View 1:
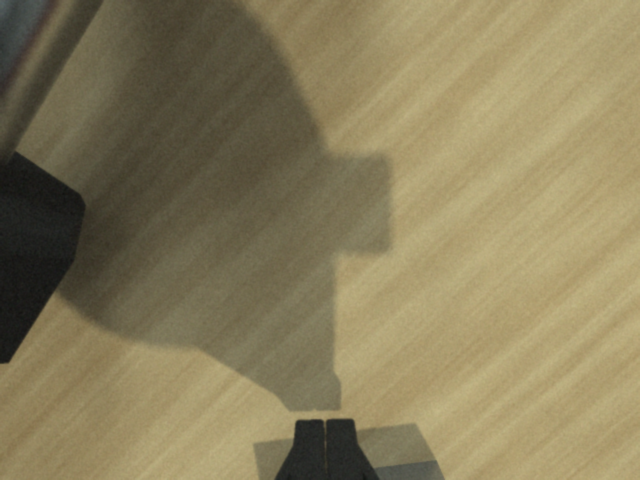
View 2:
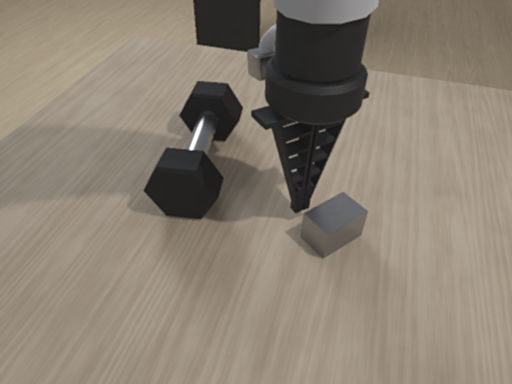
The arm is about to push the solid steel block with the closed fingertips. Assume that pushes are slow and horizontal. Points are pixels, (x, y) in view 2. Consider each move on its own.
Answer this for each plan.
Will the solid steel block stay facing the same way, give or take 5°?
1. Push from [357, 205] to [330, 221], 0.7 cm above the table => No
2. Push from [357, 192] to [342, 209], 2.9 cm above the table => Yes
